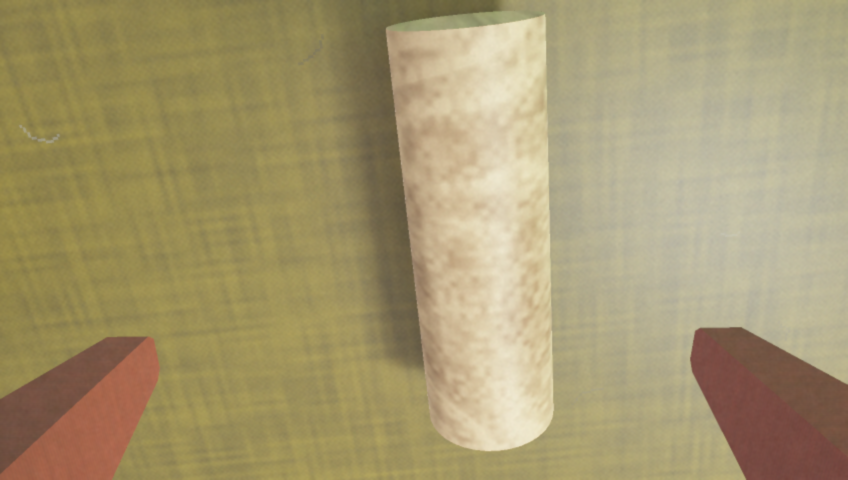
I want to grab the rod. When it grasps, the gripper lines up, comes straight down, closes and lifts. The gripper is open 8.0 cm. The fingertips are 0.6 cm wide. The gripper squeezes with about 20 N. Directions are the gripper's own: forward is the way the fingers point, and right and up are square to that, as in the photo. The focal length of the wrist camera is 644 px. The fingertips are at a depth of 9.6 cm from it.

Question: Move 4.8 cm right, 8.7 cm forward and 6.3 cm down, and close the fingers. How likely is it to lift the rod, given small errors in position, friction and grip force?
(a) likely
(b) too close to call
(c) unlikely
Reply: c

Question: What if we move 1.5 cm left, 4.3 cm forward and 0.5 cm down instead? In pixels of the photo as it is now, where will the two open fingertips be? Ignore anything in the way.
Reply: (164, 263) and (538, 257)

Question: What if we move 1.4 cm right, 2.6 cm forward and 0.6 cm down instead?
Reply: (288, 303) and (709, 296)
